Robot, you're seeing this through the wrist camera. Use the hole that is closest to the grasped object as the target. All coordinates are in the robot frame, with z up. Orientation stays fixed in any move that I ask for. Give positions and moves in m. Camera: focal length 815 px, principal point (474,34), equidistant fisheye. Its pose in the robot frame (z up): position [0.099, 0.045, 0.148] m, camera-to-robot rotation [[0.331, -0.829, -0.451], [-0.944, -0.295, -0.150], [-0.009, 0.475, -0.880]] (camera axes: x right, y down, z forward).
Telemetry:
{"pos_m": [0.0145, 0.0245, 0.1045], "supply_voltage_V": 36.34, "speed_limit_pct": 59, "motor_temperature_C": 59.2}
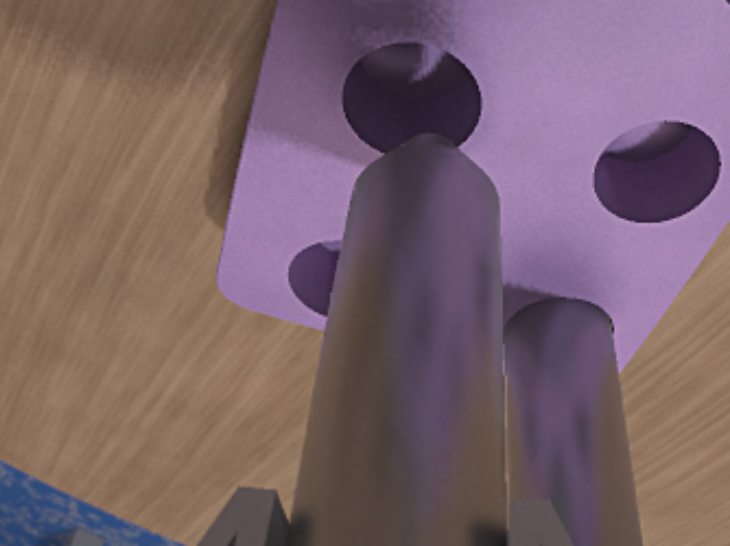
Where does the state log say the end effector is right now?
[0.0145, 0.0245, 0.1045]
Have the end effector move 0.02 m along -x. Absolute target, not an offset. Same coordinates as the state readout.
[-0.0055, 0.0245, 0.1045]
